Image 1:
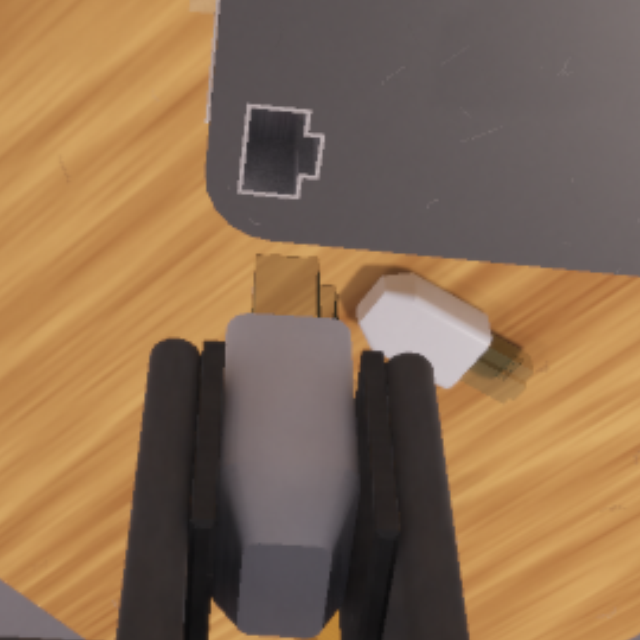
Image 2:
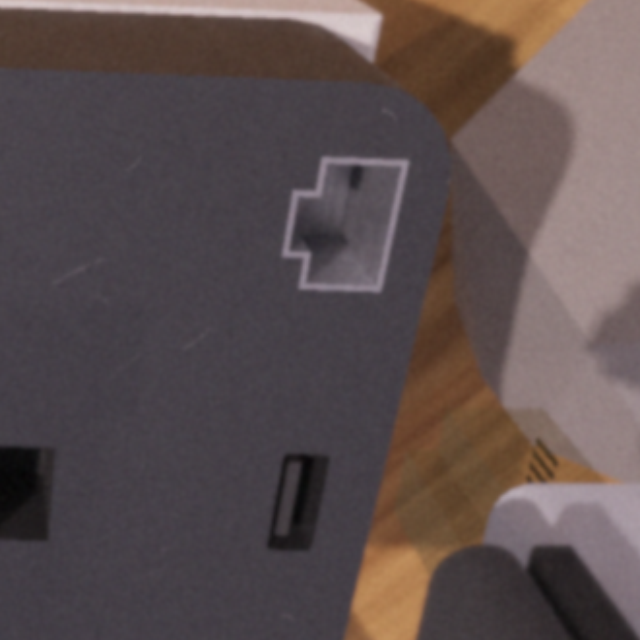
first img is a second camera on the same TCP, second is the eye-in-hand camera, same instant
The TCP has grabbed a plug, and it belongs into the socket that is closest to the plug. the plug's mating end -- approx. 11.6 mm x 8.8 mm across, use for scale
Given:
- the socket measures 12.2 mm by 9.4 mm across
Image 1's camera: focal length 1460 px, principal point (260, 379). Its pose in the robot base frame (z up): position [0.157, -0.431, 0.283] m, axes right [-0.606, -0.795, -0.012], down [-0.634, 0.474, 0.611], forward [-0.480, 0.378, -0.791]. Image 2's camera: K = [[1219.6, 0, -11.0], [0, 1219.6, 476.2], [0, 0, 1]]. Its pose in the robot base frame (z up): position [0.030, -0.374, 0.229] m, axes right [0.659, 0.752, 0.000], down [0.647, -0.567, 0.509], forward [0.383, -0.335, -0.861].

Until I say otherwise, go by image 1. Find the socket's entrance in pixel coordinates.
(273, 152)
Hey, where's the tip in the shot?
(283, 300)
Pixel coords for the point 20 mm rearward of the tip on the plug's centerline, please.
(283, 418)
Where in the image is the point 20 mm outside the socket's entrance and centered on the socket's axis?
(272, 233)
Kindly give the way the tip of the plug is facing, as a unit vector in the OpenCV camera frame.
[0.01, -0.61, 0.79]
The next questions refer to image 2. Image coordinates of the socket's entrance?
(352, 226)
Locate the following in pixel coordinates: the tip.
(476, 479)
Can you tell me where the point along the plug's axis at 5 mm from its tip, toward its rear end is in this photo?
(501, 517)
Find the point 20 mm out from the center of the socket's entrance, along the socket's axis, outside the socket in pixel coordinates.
(413, 305)
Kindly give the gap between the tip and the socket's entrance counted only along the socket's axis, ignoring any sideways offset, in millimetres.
40.6
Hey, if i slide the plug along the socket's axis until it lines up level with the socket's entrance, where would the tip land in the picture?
(336, 271)
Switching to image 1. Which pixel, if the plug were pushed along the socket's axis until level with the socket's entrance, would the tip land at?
(283, 121)
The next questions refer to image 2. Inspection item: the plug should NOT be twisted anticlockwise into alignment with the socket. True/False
True
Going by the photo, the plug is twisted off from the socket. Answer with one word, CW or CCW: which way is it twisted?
CCW
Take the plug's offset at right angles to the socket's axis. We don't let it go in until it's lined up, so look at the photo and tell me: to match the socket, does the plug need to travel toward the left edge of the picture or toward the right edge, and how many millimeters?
Toward the right edge, 0.9 mm
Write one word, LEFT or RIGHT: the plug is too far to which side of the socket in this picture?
LEFT
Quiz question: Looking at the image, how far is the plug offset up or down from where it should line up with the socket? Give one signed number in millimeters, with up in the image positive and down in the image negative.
-4.6 mm
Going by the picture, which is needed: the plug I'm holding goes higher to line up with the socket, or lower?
higher
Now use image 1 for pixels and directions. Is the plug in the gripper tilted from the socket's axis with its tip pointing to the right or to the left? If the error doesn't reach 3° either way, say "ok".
ok
